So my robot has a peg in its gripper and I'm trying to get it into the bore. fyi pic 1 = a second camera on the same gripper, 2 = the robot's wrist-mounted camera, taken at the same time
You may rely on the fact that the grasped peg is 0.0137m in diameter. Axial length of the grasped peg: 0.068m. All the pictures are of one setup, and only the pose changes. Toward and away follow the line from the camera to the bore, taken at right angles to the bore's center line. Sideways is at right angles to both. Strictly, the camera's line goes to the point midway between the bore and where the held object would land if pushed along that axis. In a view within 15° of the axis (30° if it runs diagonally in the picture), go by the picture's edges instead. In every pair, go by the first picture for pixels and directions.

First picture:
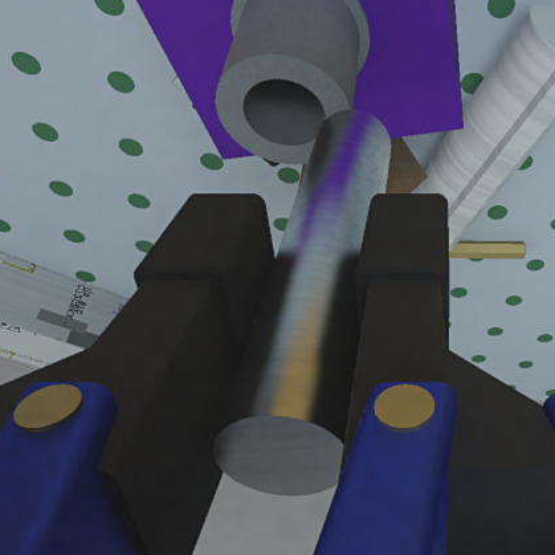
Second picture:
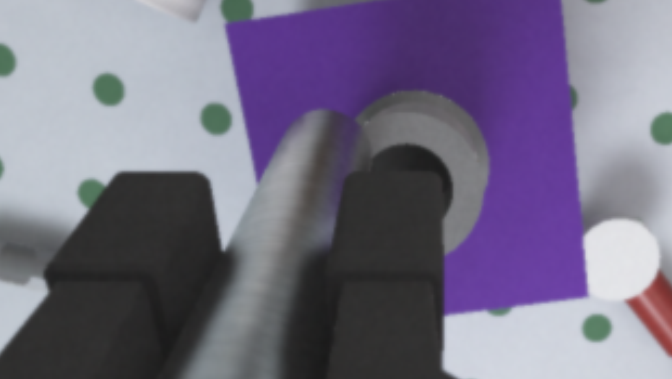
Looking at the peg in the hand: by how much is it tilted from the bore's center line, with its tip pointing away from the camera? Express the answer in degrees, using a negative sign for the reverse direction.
12
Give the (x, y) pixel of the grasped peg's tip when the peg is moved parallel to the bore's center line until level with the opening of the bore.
(354, 138)
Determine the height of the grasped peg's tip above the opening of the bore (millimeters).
1.6 mm

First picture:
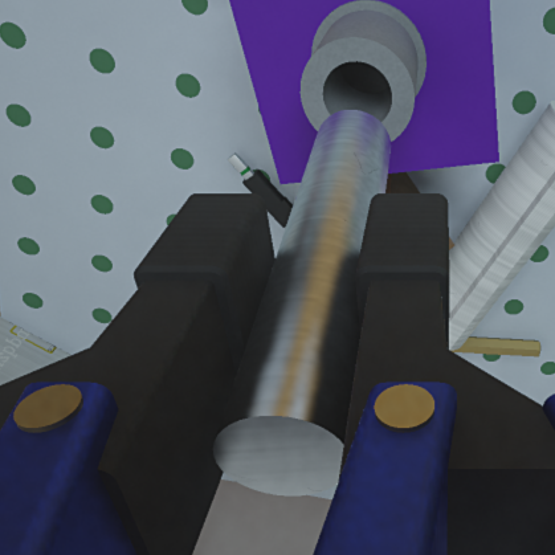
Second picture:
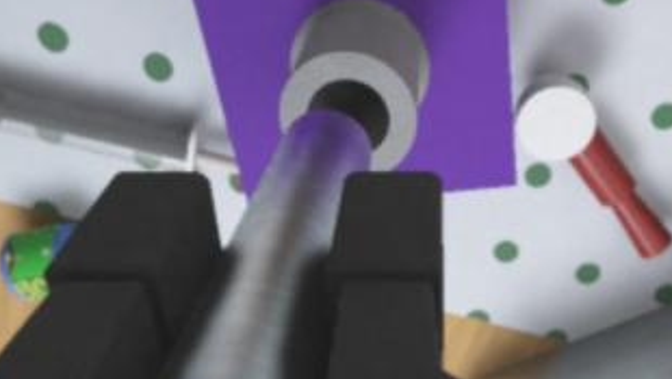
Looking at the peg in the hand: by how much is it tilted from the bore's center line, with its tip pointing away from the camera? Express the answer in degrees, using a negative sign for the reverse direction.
-5
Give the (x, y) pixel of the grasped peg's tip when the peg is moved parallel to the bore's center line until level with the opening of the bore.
(364, 108)
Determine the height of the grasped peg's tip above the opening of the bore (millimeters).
19.7 mm

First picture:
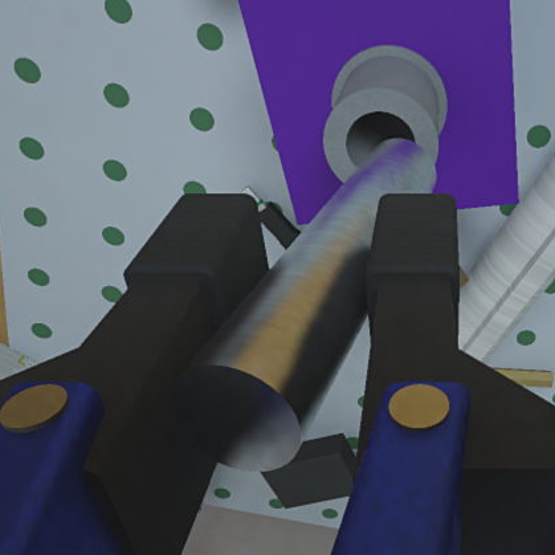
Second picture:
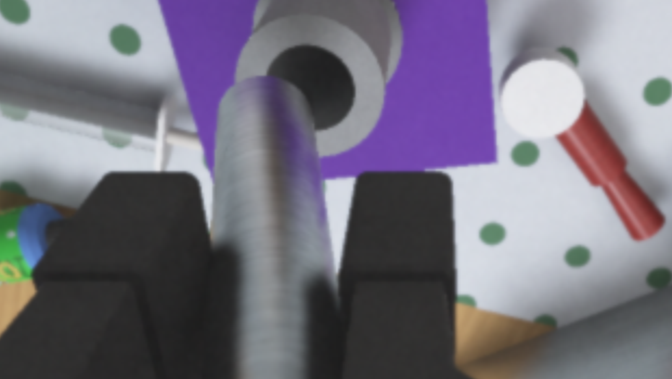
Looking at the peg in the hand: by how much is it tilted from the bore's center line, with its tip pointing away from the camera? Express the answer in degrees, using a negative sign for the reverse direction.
0
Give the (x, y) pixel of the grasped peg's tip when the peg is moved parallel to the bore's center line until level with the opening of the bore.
(404, 147)
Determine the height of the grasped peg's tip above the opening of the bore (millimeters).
13.2 mm

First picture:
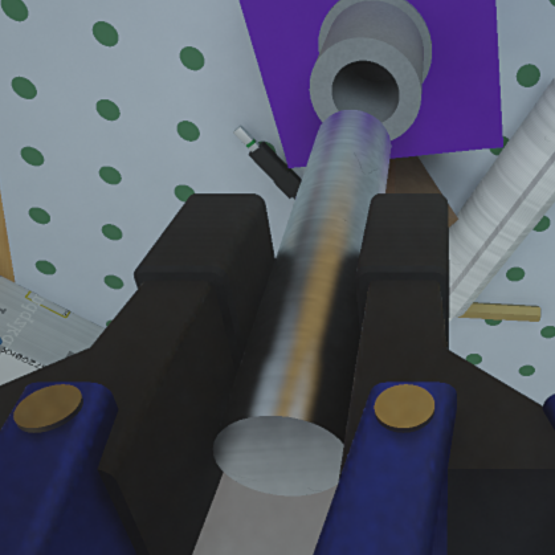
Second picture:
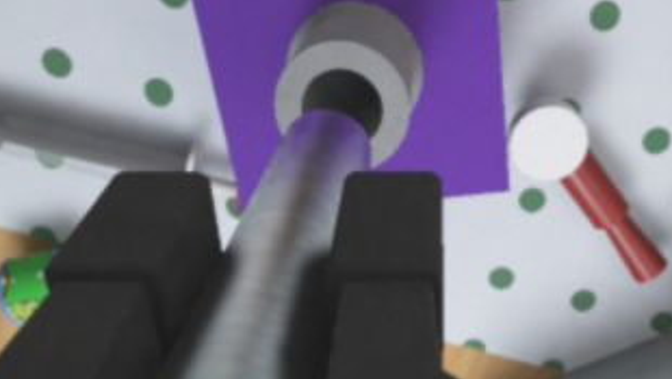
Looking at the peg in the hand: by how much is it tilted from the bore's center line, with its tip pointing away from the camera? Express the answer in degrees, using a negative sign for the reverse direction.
0
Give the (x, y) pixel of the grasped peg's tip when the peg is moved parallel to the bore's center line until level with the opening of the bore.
(365, 94)
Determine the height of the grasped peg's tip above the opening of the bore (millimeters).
23.0 mm

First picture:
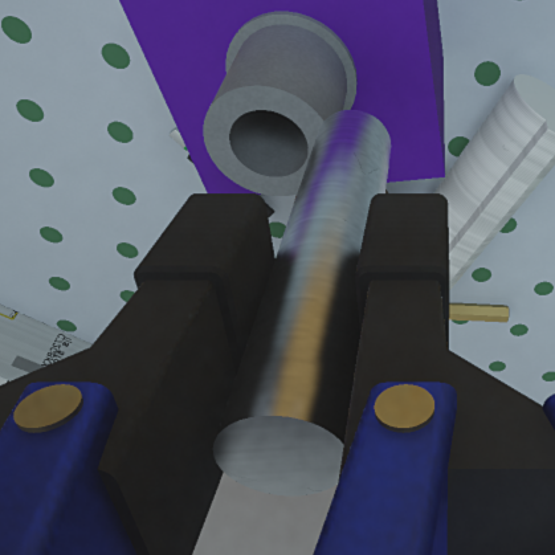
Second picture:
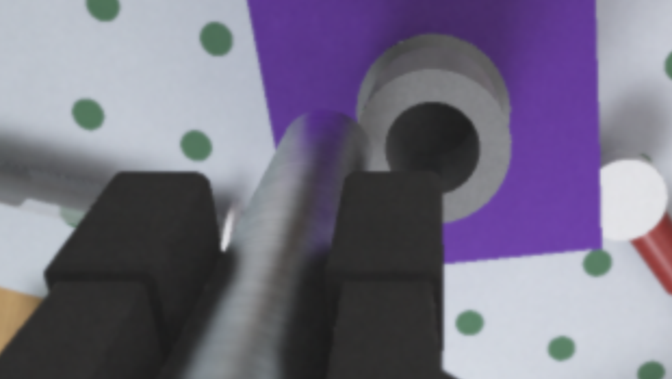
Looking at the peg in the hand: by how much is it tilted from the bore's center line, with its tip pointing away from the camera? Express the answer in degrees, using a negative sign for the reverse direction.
5
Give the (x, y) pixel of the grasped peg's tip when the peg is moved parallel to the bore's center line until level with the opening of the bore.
(354, 142)
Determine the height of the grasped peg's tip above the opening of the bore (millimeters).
0.8 mm
